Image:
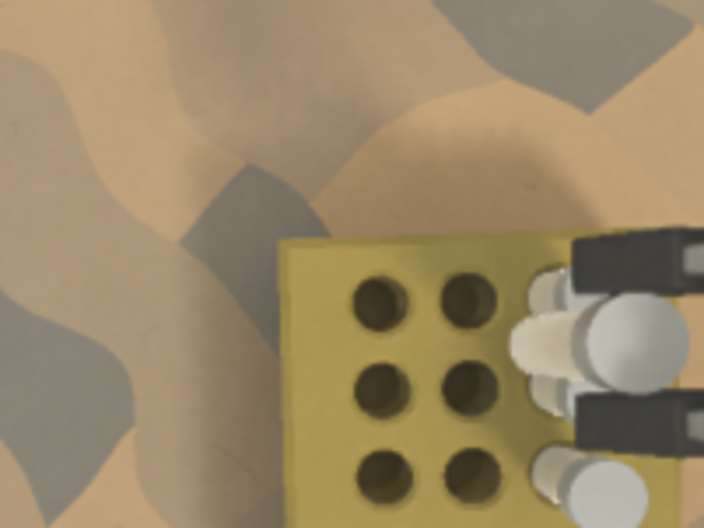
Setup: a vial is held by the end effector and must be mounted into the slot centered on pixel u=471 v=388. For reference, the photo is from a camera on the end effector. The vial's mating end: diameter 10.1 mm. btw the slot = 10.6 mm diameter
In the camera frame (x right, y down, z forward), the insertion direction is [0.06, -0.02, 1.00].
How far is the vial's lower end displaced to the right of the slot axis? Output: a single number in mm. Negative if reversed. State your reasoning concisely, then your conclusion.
Leading end at x=539, y=345, slot at x=471, y=388
Gap along the axis ≈ 21.0 mm
Pushed straight in, it lands at x=513, y=342
Its miss has a component of 41.9 px right
Scale that way ≈ 5.53 px/mm
Offset = 41.9 / 5.53 = 7.6 mm
Answer: 7.6

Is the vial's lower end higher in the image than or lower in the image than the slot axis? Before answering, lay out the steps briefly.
Leading end at x=539, y=345, slot at x=471, y=388
Gap along the axis ≈ 21.0 mm
Pushed straight in, it lands at x=513, y=342
Its miss has a component of 46.5 px toward the top of the picture
Scale that way ≈ 5.44 px/mm
Offset = 46.5 / 5.44 = 8.5 mm
Answer: higher
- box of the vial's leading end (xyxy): [511, 317, 567, 372]
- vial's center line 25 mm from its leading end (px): x=578, y=344
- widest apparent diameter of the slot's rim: 59 px
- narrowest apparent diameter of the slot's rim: 57 px
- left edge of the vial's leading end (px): x=511, y=344
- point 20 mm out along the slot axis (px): x=491, y=396
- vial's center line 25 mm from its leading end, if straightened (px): x=578, y=348
